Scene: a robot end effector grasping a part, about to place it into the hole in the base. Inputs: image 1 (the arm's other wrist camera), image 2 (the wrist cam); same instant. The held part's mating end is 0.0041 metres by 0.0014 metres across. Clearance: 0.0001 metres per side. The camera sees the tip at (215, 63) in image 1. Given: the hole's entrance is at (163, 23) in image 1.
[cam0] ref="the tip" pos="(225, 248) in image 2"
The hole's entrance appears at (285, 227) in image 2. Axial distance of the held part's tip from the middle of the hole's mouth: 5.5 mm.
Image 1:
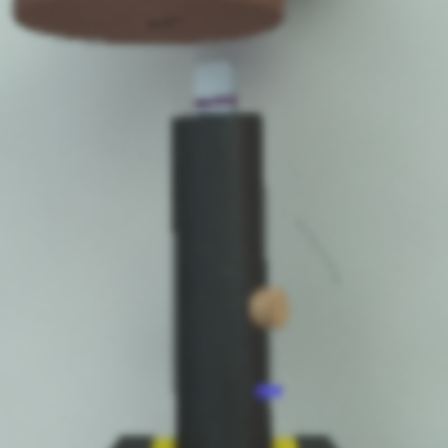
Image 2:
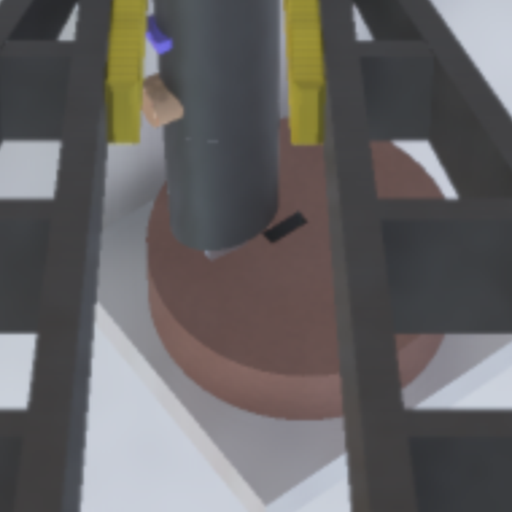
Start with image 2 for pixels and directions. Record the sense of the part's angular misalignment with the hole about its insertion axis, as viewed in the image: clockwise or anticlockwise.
clockwise
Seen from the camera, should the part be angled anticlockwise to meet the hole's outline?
Yes
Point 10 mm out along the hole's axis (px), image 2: (287, 162)
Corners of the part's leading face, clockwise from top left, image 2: (206, 251), (239, 236), (245, 245), (211, 260)
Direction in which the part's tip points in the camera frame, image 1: [-0.02, -0.99, 0.15]
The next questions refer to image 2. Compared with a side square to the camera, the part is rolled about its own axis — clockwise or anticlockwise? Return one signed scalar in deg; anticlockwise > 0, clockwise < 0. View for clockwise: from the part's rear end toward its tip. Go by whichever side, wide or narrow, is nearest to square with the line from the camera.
25.8
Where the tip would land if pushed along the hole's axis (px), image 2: (225, 282)
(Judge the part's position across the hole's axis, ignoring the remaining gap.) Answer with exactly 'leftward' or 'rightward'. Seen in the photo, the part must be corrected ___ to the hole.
rightward
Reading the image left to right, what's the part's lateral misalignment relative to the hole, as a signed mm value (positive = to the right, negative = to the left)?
-5.3 mm
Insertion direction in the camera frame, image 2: [0.00, 0.66, 0.75]
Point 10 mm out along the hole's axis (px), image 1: (162, 116)
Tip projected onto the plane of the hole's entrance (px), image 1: (215, 11)
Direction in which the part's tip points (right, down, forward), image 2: [0.02, 0.65, 0.76]
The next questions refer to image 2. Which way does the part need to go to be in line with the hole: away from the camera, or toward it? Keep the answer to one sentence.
It needs to go away from the camera.
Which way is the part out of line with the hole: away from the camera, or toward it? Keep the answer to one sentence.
It is out of line toward the camera.
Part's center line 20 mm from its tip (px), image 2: (221, 111)
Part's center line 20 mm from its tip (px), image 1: (219, 260)
